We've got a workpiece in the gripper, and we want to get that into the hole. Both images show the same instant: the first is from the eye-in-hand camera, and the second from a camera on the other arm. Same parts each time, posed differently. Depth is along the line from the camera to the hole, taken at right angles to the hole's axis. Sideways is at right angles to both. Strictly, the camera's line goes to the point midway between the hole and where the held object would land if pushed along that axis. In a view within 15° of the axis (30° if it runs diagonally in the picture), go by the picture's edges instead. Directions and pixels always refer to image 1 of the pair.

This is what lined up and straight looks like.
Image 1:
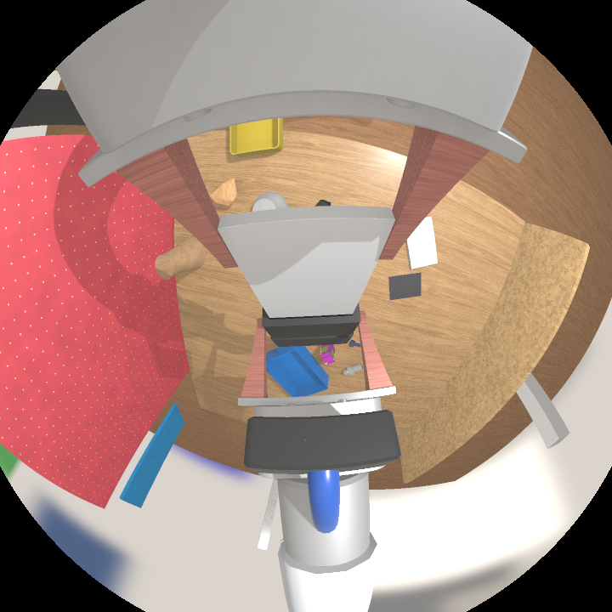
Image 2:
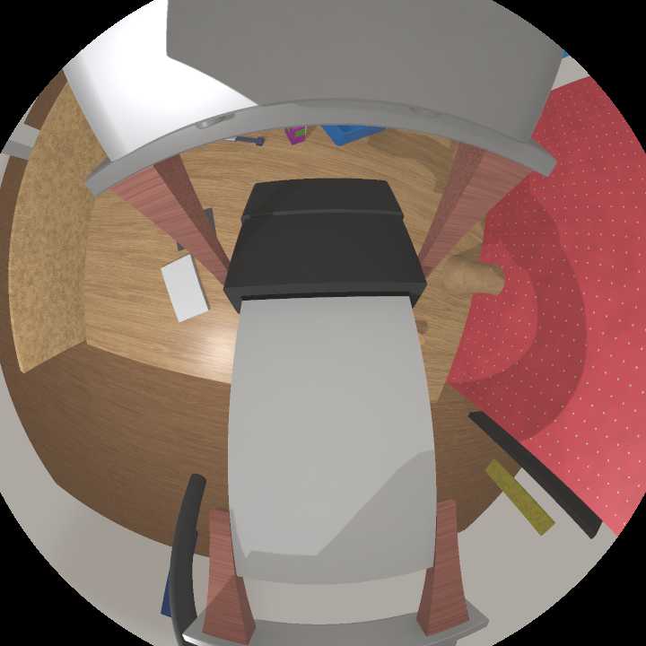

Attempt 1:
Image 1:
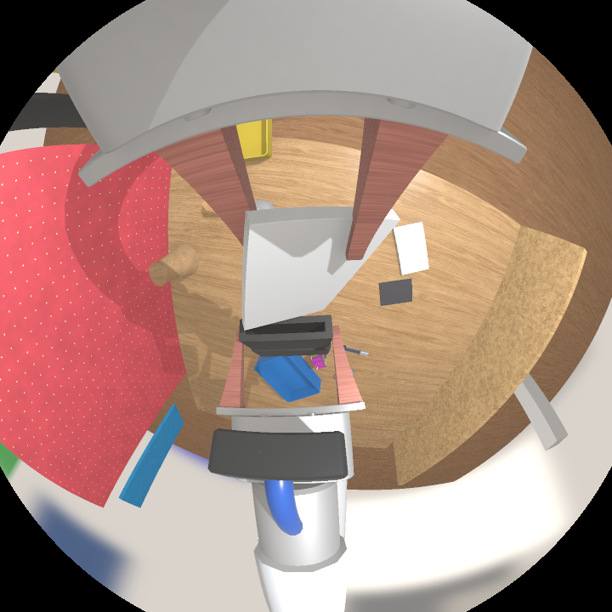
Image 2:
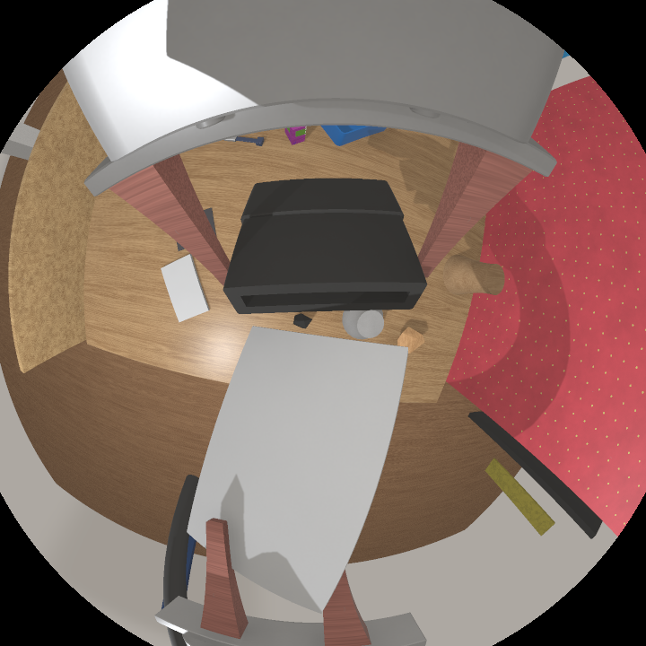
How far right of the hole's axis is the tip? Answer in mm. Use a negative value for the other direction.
4

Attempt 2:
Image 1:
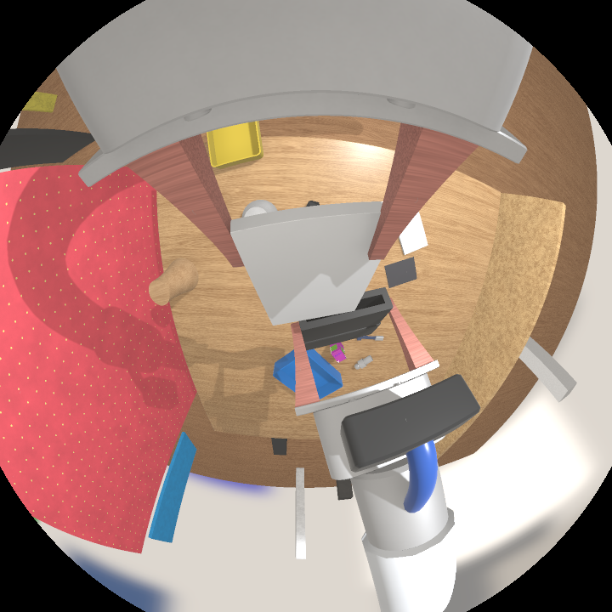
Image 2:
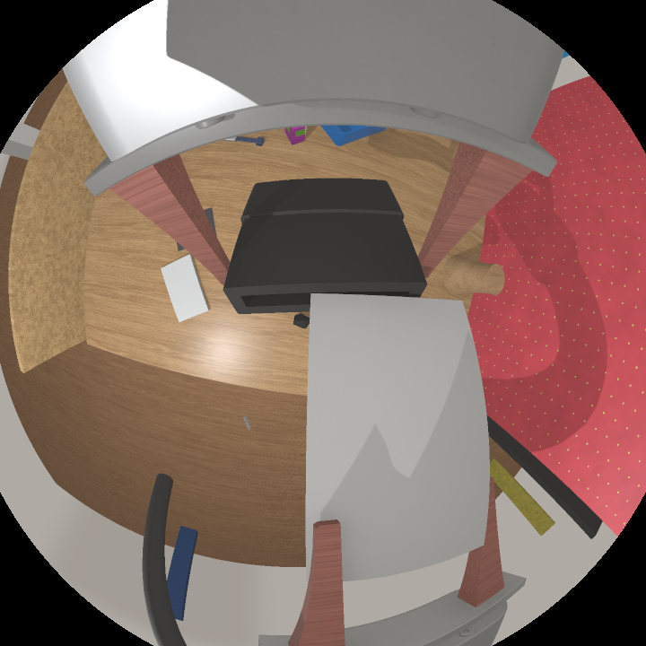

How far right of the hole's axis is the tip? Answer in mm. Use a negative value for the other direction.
-23

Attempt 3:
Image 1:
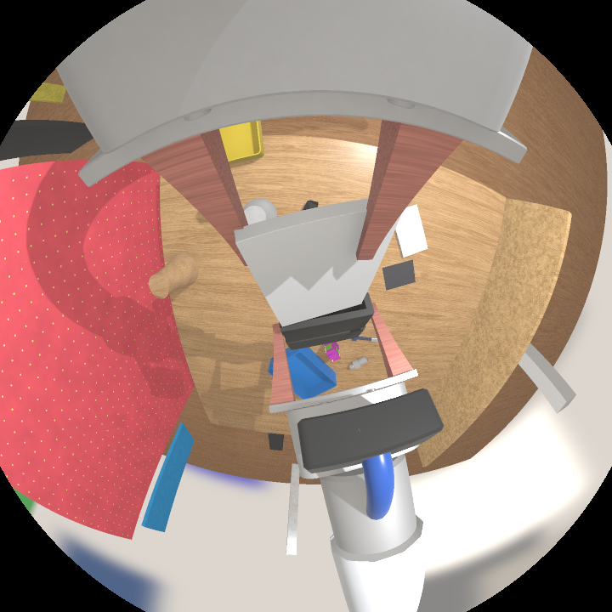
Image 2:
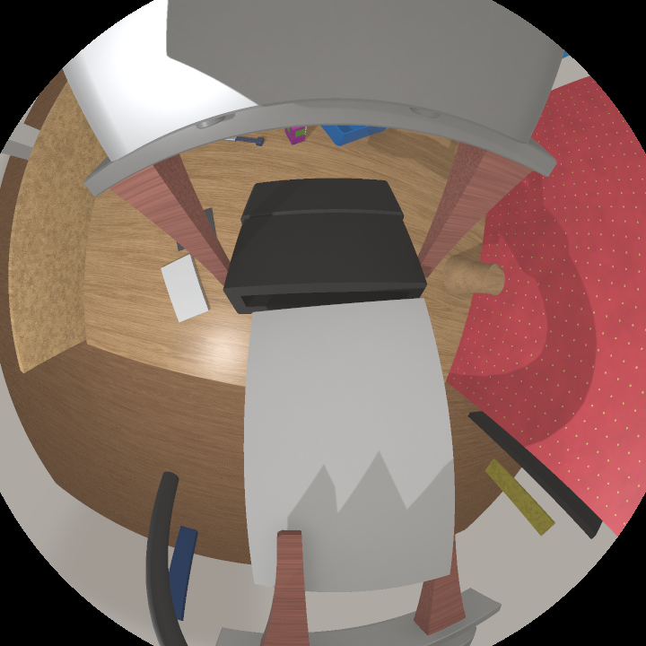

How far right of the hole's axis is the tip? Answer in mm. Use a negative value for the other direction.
-4
